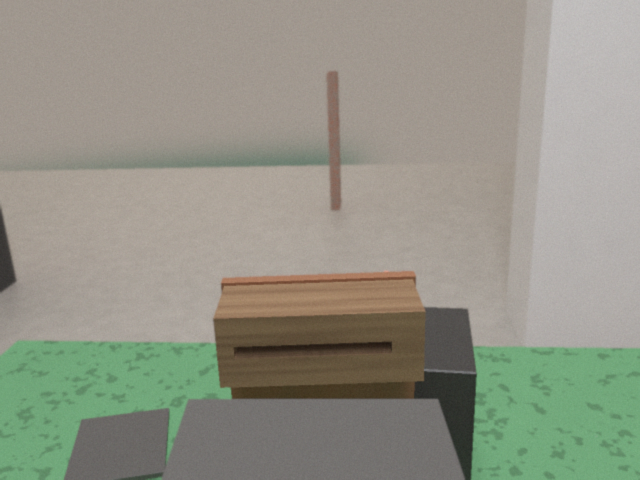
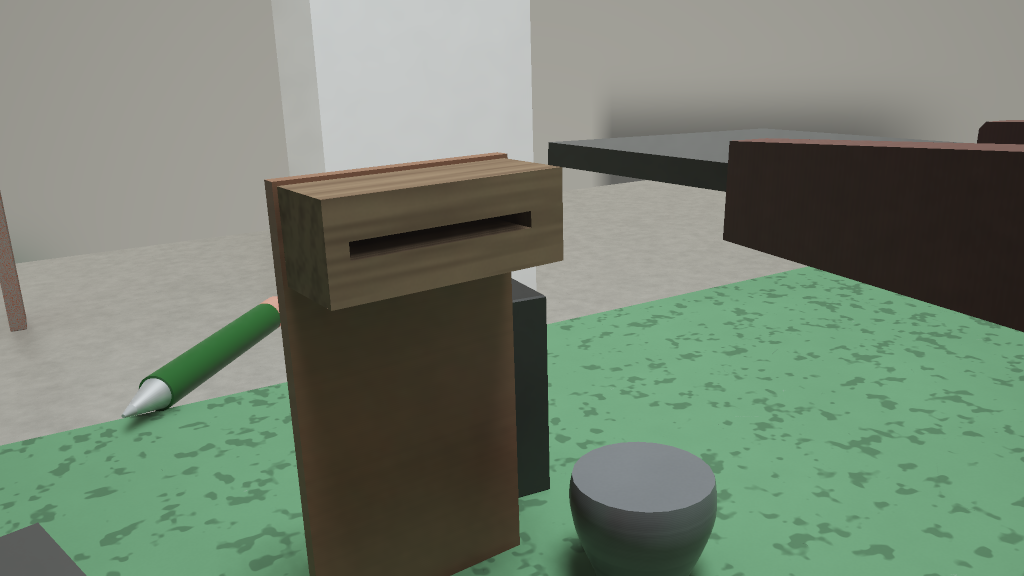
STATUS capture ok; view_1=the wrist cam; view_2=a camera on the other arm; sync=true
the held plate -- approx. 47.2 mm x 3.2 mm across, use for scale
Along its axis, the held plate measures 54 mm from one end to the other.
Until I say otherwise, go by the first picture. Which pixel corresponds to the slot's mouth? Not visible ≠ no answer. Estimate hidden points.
[312, 350]
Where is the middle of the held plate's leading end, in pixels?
[313, 405]
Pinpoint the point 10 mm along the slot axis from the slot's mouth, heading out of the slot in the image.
[312, 367]
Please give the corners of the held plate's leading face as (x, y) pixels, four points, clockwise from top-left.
[188, 398], [437, 398], [436, 412], [189, 412]
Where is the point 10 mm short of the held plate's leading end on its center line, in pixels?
[313, 438]
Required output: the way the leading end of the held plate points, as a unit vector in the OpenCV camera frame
[0.00, -0.33, 0.95]
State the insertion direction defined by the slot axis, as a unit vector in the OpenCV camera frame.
[0.00, -0.33, 0.95]
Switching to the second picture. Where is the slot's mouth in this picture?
[446, 234]
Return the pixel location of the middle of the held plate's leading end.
[665, 144]
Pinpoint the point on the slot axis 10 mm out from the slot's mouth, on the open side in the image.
[470, 241]
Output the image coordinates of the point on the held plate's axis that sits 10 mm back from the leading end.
[714, 149]
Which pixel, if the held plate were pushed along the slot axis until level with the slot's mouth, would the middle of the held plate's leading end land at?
[444, 122]
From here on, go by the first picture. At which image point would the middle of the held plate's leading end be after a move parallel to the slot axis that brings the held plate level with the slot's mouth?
[313, 273]
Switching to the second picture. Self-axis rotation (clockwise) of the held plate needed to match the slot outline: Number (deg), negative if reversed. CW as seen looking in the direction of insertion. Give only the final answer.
-2
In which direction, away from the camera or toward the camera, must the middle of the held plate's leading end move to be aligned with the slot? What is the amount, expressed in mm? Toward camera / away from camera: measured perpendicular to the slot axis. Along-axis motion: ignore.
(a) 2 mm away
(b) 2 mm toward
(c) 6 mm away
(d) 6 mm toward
c
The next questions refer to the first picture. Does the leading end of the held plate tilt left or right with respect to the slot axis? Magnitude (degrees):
0 degrees
